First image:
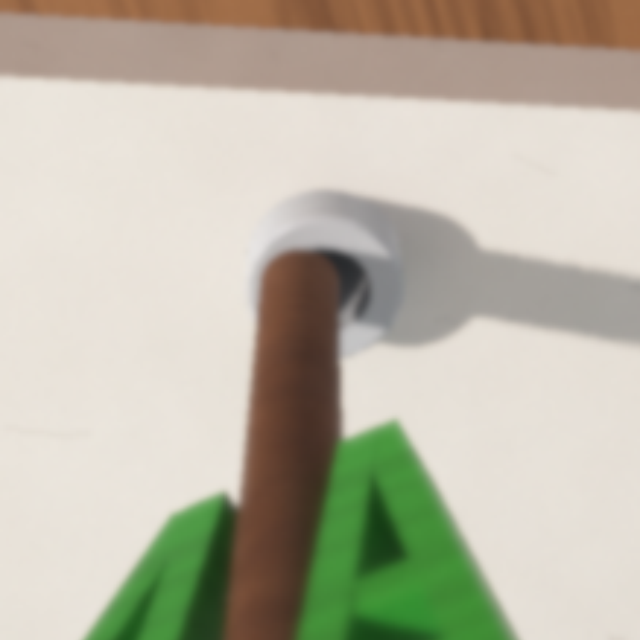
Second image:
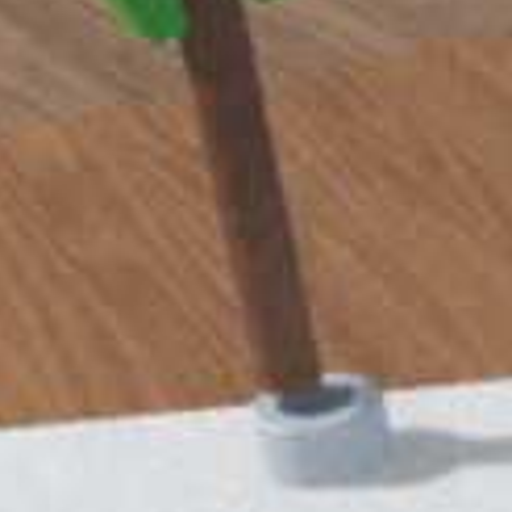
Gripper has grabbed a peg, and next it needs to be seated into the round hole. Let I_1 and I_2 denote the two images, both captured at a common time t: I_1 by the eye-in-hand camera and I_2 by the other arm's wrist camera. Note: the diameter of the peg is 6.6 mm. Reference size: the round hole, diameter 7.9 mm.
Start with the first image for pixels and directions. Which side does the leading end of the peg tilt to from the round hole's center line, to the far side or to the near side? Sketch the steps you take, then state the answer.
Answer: Leading end at (299, 285)
30 mm back along its center line: (293, 457)
If it were straight, that would be at (296, 473)
The difference has a component of 15.6 px to the near side
At about 13.4 px/mm, that's 15.6 / 13.4 = 1.2 mm
Its back end leans asin(1.2 / 30) = 2° that way, so its leading end points to the far side
Answer: Far side
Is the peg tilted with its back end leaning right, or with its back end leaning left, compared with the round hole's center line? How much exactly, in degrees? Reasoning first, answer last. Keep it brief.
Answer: Leading end at (299, 285)
30 mm back along its center line: (293, 457)
If it were straight, that would be at (296, 473)
The difference has a component of 2.7 px left
At about 15.41 px/mm, that's 2.7 / 15.41 = 0.2 mm
Its back end leans asin(0.2 / 30) = 0° that way
Answer: 0°
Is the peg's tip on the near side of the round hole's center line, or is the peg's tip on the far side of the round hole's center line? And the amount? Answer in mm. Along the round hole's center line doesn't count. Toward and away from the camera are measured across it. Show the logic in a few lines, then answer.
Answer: The first image: leading end at (299, 285), round hole at (325, 291)
The second image: leading end at (290, 383), round hole at (315, 400)
Let g be the gap along the axis, d the offset away from the first image's camera, and s the offset to the right in the first image
s ≈ -2.2 mm
In the first image it looks -0.6 mm out along the axis: 0.41 g + 0.91 d + 0.02 s = -0.6
In the second image it looks 2.1 mm out along the axis: 0.92 g - 0.39 d - 0.03 s = 2.1
Solving: g = 1.6 mm, d = -1.3 mm
Answer: Near side, 1.3 mm
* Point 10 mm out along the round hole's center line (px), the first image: (326, 343)
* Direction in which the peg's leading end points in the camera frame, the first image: [-0.09, -0.28, 0.95]
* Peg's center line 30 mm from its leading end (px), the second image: (225, 85)
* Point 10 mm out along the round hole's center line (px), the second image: (295, 307)
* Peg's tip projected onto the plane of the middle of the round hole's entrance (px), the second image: (294, 397)
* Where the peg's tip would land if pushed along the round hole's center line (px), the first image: (299, 277)
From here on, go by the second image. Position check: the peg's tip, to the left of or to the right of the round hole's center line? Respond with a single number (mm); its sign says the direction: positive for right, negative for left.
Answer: -2.0
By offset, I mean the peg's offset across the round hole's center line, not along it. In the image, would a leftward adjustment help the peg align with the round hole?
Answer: No
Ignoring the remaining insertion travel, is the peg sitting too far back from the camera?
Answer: Yes.
